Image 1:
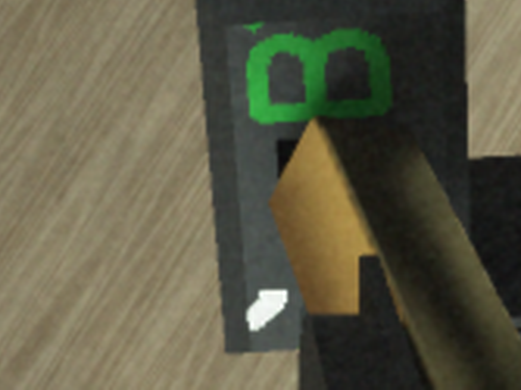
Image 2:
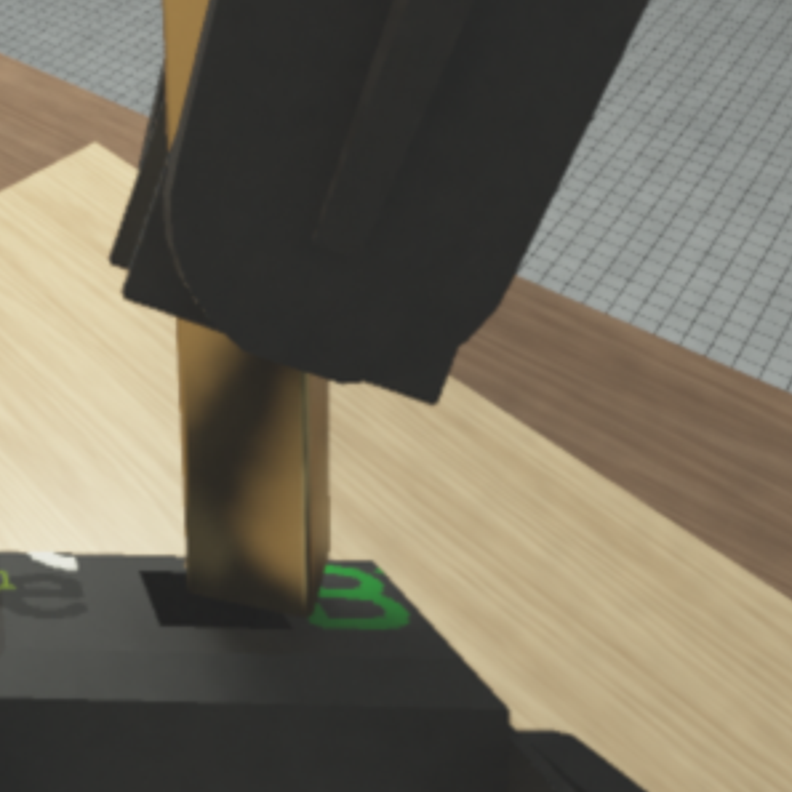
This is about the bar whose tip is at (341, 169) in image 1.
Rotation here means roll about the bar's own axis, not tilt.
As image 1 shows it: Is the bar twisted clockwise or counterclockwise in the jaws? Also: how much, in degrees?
22.8° clockwise
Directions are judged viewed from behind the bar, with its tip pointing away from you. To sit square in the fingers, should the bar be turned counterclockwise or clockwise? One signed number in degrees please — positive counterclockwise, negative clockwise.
+22.8
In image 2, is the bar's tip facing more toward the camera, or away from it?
Away
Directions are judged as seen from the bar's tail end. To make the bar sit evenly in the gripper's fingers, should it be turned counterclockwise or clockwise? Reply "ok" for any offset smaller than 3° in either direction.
Counterclockwise
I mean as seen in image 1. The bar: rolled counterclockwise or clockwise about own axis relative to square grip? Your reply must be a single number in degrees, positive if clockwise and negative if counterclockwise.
+22.8
